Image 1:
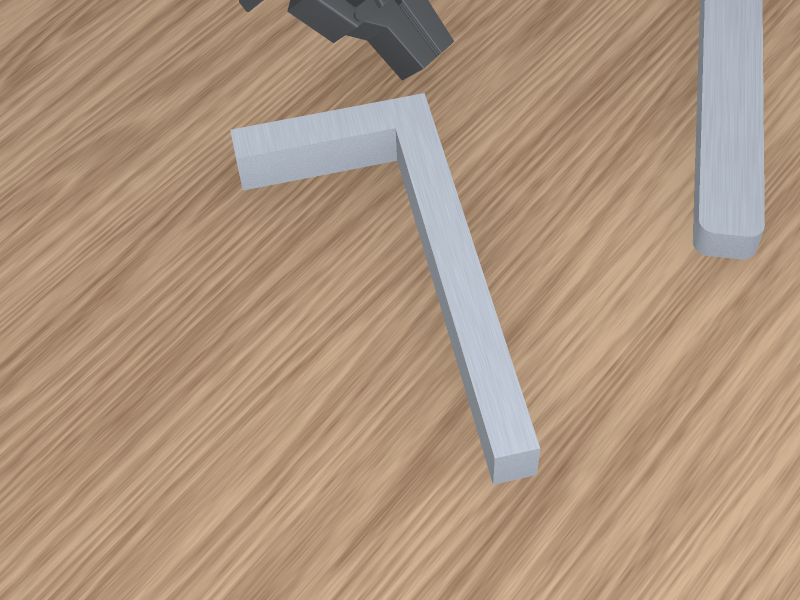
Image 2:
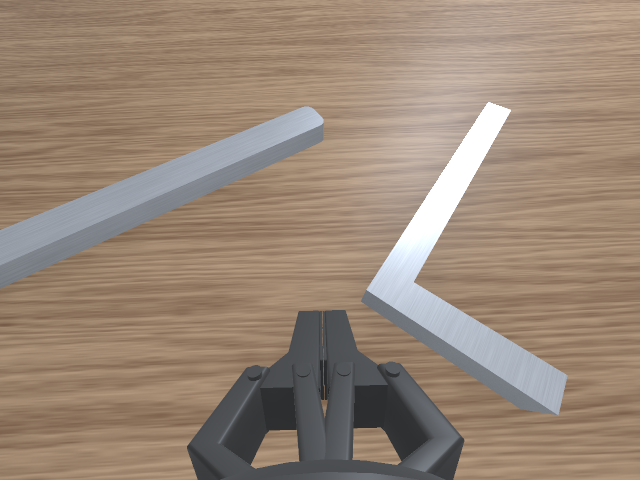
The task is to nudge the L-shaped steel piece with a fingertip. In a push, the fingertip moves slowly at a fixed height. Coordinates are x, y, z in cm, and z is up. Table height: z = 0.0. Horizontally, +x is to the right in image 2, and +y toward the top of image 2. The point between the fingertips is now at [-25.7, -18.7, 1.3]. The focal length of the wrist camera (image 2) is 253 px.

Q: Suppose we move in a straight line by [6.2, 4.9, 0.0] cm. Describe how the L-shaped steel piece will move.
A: It slides along with almost no turn.

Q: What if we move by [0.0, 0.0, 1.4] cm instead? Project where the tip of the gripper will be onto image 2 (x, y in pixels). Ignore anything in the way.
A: [322, 322]
